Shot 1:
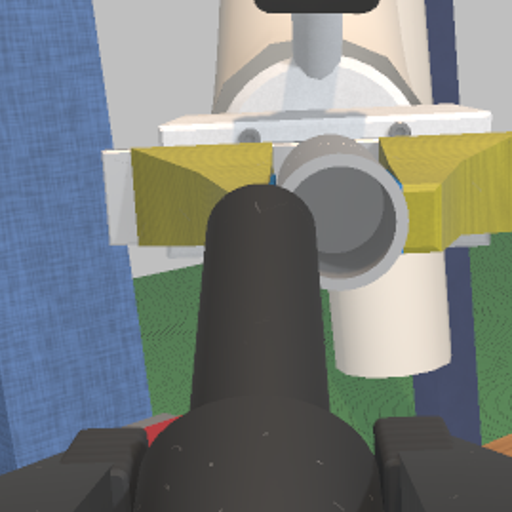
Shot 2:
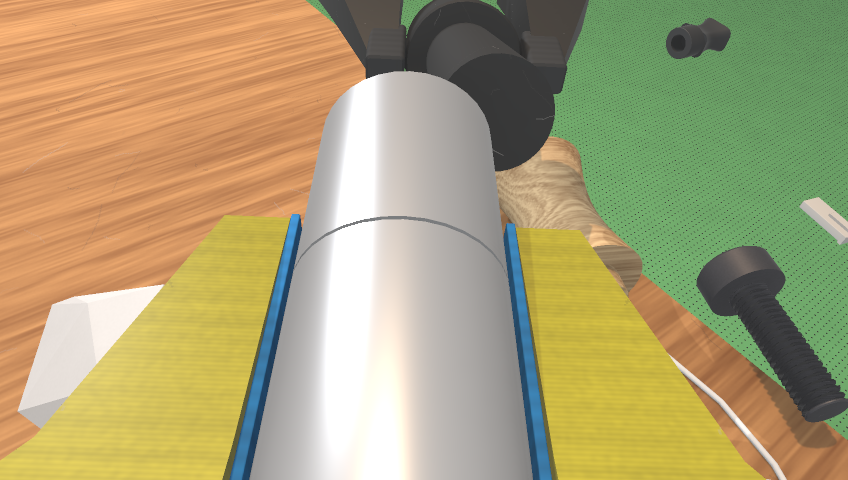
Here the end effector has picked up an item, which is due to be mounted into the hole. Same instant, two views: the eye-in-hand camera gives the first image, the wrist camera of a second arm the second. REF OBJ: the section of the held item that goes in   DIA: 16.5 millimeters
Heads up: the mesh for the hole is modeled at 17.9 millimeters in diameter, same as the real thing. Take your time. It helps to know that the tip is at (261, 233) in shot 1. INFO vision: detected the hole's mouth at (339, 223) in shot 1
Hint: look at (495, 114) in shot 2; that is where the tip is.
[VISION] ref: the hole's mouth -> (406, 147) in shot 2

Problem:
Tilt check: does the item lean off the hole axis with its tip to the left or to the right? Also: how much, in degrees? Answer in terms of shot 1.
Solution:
1.3° left

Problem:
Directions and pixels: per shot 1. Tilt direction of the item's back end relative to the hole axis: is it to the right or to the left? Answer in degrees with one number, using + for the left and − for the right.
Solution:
-1.3

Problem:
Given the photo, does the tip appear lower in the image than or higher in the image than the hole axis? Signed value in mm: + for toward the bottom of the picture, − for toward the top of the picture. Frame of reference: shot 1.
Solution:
0

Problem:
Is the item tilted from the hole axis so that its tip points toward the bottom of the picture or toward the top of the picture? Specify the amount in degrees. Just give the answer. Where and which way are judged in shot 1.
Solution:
21.0° up

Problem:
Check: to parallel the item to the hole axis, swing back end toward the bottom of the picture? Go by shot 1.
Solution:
no
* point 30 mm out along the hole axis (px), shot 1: (349, 256)
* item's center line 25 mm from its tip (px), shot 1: (260, 327)
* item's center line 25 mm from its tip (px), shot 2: (477, 84)
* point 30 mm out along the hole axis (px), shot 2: (411, 39)
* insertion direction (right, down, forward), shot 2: [-0.01, 0.70, -0.71]
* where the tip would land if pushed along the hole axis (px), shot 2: (500, 150)
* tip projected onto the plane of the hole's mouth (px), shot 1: (262, 225)

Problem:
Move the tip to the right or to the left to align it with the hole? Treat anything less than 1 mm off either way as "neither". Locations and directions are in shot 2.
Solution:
left

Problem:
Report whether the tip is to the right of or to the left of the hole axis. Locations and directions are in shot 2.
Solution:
right
